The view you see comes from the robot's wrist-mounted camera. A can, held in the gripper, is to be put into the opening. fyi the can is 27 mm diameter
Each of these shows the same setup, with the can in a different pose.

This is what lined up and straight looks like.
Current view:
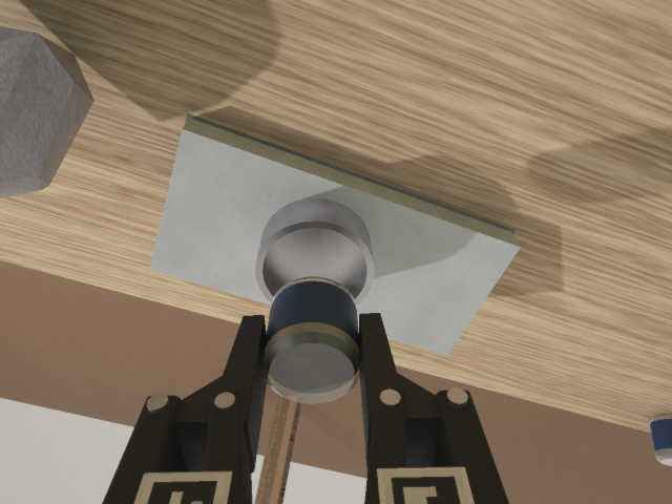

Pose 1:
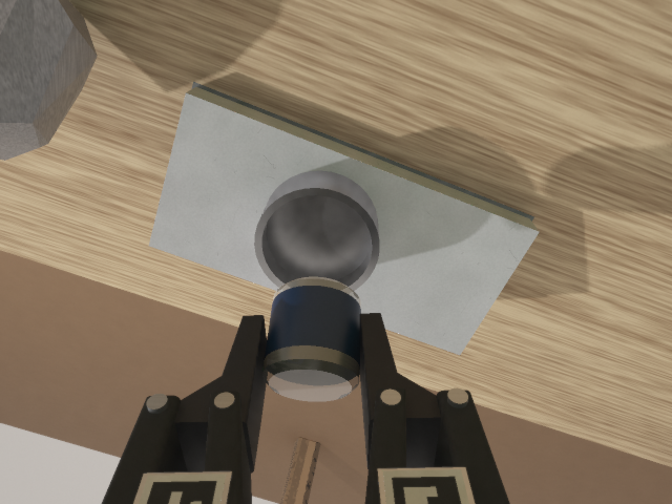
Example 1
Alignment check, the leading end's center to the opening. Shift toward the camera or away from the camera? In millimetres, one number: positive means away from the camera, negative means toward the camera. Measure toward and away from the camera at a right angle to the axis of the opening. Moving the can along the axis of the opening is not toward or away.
-8.8

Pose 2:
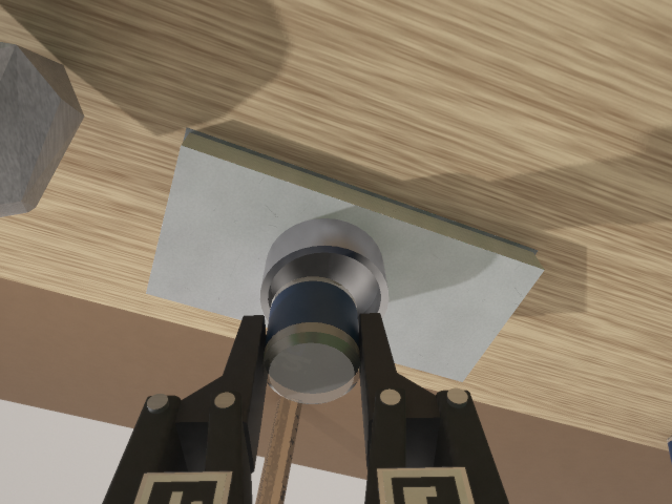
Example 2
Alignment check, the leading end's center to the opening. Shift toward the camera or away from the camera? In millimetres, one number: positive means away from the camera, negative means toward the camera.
-0.3

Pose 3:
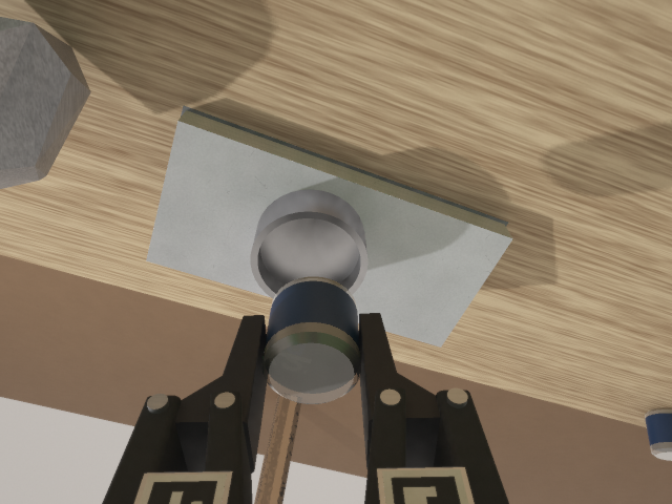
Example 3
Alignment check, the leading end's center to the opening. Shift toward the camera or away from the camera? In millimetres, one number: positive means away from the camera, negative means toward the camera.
-1.5

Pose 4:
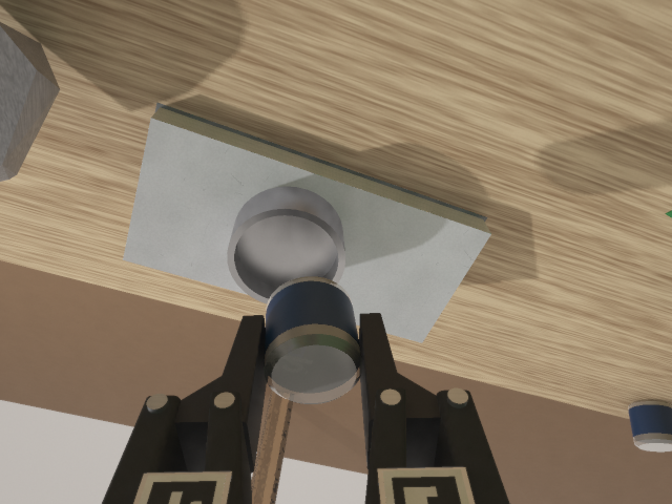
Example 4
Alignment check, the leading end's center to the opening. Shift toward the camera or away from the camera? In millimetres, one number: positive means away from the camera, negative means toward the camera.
-1.7
